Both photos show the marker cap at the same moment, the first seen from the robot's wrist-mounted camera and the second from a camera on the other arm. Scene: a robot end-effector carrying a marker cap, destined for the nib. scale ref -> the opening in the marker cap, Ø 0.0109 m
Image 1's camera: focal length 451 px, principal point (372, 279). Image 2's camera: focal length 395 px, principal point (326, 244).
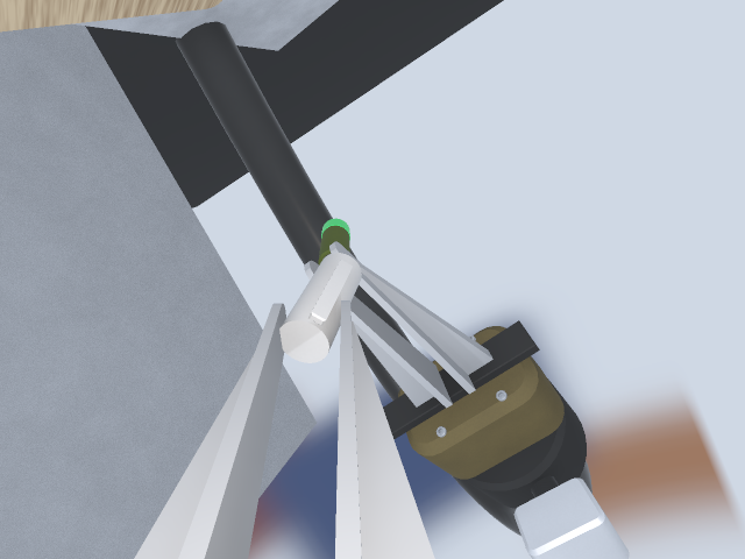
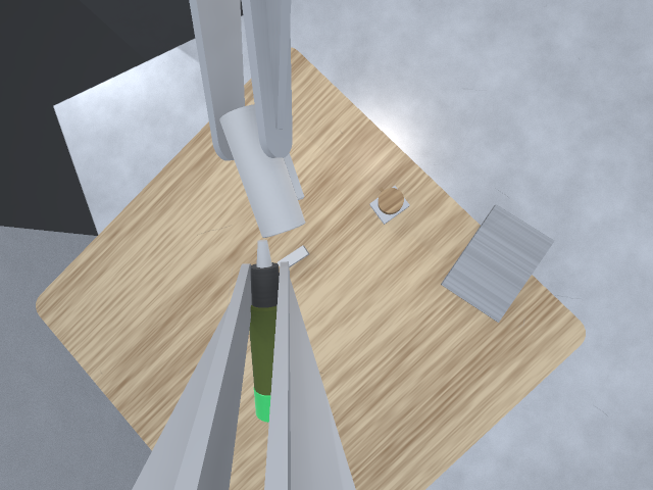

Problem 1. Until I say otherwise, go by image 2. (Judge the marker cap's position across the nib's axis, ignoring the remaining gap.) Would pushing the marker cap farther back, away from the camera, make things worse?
Yes

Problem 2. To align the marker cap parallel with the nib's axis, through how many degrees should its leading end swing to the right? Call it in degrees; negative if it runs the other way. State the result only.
-15.7

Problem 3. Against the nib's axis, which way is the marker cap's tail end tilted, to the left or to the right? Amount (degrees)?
15.7 degrees left

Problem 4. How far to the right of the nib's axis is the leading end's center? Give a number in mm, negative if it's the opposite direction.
7

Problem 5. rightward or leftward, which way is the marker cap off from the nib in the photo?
rightward

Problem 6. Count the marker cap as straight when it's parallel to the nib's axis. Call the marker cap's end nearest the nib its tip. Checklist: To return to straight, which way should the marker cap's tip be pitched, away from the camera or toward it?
The tip should be pitched 5.4° away from the camera.

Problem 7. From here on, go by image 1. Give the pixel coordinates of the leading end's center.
(341, 271)

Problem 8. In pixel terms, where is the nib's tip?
(333, 287)

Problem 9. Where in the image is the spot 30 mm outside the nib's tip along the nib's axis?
(330, 334)

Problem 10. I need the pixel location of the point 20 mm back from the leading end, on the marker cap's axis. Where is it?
(323, 305)

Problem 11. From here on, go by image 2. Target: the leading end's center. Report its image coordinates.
(284, 230)

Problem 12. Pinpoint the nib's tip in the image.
(262, 240)

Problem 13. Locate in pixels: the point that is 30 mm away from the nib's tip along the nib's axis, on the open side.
(255, 139)

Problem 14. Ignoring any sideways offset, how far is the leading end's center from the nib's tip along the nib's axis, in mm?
2 mm

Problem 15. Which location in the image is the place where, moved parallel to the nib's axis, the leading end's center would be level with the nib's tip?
(284, 237)

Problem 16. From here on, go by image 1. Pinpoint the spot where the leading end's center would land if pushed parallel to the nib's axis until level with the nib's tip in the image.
(341, 268)
